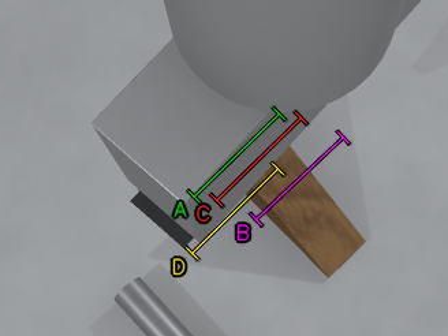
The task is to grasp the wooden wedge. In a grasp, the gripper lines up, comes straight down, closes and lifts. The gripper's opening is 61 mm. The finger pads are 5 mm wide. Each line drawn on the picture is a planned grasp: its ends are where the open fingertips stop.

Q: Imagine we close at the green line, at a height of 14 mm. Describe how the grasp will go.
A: It's held firmly, and lifts cleanly.
